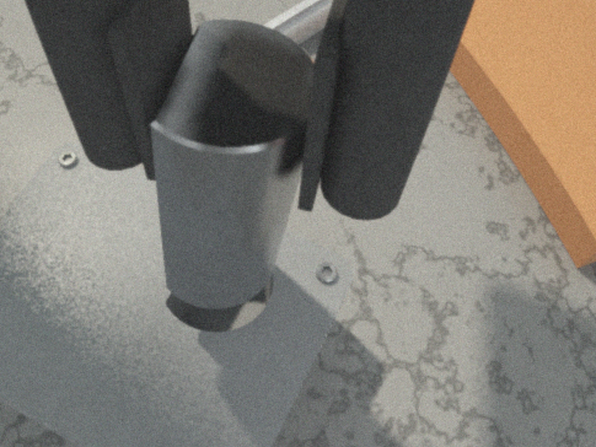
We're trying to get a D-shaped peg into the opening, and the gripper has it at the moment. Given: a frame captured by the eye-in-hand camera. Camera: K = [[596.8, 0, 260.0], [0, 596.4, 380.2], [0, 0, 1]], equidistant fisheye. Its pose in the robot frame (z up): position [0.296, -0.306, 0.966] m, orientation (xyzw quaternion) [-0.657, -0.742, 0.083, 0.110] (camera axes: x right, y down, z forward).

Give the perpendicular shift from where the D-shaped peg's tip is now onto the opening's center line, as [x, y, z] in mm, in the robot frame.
[-0.2, 0.1, 0.0]

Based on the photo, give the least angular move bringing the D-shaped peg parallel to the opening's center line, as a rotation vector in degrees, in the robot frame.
[3, 0, 0]

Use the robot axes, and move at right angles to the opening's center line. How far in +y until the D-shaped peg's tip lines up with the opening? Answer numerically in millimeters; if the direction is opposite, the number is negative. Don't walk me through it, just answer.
0

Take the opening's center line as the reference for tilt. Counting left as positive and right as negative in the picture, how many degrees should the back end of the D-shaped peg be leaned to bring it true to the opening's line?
3°

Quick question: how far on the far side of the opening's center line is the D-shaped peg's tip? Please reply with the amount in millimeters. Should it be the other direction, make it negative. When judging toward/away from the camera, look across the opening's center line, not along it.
0

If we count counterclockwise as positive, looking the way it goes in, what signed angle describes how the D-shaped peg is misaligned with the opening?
12°

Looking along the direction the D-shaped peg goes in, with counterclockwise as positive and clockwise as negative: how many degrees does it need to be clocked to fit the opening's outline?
-12°
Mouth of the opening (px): x=216, y=278
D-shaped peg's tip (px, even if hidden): x=214, y=253
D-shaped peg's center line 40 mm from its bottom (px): x=225, y=112
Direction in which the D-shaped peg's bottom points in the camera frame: [-0.10, 0.26, 0.96]
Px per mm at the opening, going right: 5.0
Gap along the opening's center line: 11 mm
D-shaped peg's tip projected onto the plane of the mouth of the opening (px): x=215, y=279
